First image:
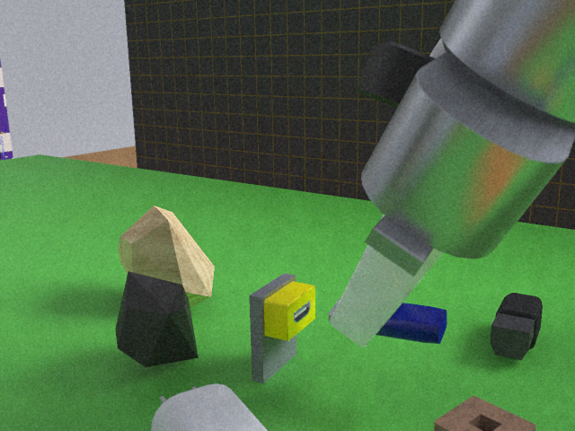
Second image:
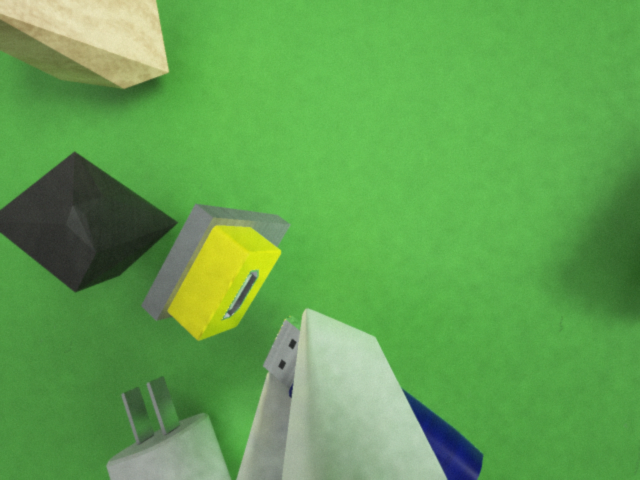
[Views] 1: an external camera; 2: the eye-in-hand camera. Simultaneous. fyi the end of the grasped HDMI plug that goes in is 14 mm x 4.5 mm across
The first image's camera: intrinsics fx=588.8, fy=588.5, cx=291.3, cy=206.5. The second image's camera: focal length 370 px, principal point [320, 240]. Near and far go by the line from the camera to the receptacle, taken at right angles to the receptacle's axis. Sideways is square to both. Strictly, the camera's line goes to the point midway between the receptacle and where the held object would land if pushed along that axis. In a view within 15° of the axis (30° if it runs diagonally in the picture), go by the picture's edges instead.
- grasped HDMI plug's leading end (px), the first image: [334, 310]
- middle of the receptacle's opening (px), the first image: [302, 312]
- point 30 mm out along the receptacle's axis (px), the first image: [365, 326]
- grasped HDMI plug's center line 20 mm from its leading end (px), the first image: [379, 317]
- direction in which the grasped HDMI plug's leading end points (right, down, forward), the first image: [-0.90, -0.06, 0.44]
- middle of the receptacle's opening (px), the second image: [242, 294]
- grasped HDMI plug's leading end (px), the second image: [278, 339]
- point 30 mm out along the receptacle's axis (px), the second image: [334, 372]
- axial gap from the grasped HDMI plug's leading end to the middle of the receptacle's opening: 15.7 mm
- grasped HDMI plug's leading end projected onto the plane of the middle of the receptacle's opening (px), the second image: [231, 298]
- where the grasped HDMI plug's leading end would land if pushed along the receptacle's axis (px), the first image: [301, 303]
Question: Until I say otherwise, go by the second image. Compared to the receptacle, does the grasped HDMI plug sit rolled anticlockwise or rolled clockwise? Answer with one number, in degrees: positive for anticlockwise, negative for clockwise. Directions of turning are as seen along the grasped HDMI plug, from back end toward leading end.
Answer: 10
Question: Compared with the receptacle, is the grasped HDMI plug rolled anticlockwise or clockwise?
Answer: anticlockwise
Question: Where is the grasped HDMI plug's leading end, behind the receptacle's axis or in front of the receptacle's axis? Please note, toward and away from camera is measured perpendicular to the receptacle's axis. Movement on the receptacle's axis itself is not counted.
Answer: in front
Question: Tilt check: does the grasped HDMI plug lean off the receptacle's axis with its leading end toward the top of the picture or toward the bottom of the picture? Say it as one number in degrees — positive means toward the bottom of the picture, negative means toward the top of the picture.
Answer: 2
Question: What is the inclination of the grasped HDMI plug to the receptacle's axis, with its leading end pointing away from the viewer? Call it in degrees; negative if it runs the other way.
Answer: 3
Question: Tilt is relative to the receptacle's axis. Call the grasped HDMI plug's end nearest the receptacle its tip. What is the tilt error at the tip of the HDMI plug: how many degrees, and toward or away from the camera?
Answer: 3° away from the camera
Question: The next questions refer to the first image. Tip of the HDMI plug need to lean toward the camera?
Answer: No
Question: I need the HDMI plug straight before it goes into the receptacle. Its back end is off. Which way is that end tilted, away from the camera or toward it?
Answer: Away from the camera.
